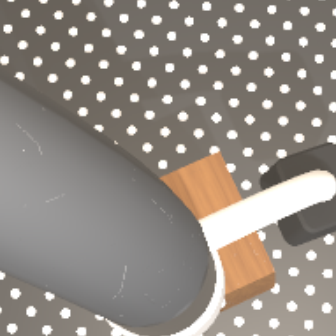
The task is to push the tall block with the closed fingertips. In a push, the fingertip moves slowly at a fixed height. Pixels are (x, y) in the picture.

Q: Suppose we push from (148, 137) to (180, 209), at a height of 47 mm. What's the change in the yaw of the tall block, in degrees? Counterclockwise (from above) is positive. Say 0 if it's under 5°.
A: 9
